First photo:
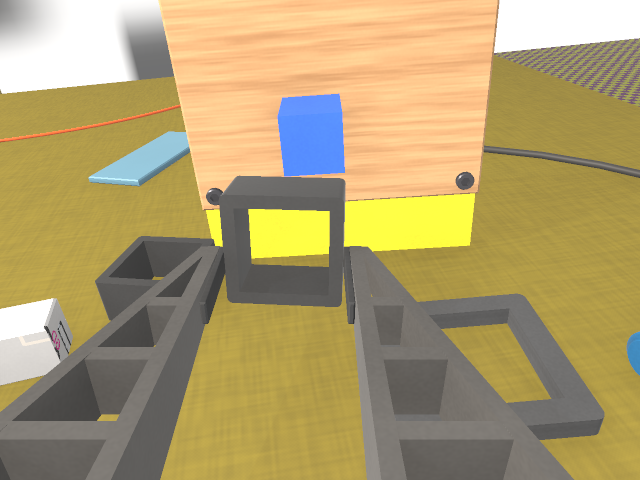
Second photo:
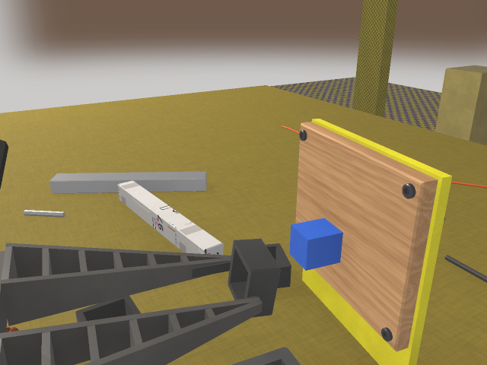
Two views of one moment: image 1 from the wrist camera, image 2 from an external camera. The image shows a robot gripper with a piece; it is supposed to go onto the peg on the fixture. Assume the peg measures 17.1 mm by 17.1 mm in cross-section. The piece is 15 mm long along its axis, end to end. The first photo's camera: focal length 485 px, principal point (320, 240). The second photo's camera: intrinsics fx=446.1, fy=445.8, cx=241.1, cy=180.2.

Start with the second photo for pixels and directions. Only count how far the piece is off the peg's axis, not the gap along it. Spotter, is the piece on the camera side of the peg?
No

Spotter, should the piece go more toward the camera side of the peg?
Yes

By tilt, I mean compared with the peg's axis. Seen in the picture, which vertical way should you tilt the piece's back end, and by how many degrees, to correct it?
Down, 7°

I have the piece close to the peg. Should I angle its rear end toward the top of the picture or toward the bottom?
Bottom

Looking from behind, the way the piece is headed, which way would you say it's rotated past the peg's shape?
Clockwise.

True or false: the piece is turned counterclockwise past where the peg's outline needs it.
False

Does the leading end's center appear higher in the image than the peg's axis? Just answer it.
No

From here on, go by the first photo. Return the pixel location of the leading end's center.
(290, 228)

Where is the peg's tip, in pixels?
(312, 145)

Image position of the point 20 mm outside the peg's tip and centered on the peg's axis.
(311, 174)

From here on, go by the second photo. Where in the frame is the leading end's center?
(266, 275)

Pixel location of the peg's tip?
(298, 247)

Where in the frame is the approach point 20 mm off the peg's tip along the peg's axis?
(261, 255)

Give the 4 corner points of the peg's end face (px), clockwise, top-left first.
(290, 224), (307, 240), (305, 270), (289, 253)

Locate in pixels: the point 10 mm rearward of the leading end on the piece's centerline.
(248, 277)

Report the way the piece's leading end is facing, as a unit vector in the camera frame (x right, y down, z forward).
[0.95, -0.01, 0.33]

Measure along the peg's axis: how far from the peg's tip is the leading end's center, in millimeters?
13.8 mm

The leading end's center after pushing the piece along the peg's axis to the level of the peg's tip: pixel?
(290, 270)

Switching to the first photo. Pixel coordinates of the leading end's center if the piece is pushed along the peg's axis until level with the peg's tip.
(293, 205)
